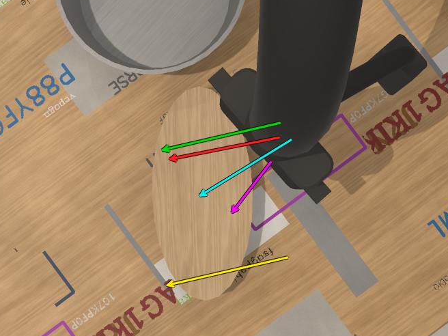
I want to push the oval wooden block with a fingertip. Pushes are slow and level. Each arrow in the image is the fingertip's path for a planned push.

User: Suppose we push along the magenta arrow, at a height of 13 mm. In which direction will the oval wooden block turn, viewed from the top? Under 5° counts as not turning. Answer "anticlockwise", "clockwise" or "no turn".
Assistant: clockwise
